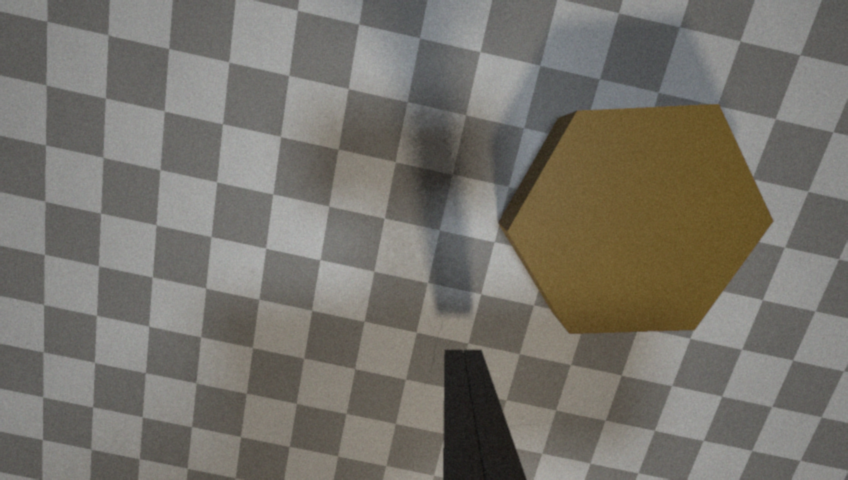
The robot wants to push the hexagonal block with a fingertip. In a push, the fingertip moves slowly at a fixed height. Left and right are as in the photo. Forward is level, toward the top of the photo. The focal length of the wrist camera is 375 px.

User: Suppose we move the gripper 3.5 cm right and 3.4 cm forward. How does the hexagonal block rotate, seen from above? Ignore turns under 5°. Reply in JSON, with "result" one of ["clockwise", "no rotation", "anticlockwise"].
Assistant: {"result": "no rotation"}
